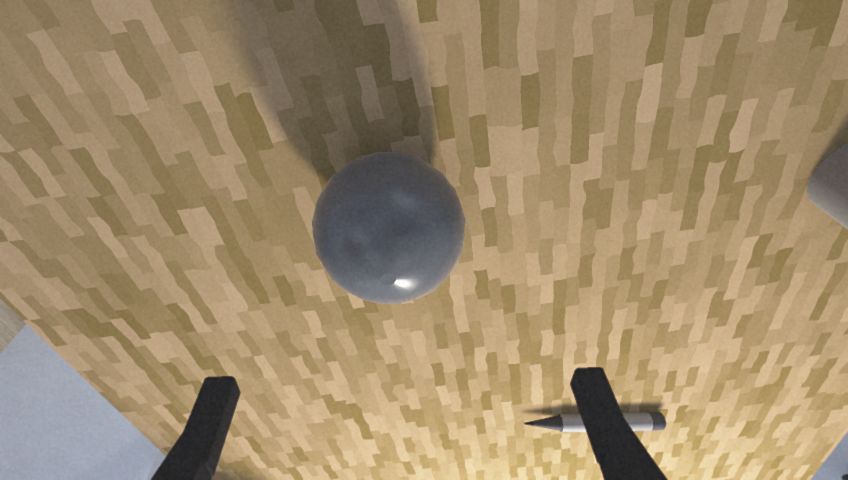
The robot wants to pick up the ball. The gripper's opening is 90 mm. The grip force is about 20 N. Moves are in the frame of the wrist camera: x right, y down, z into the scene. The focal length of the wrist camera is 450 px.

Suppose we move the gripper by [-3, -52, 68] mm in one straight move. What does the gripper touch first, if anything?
Nothing
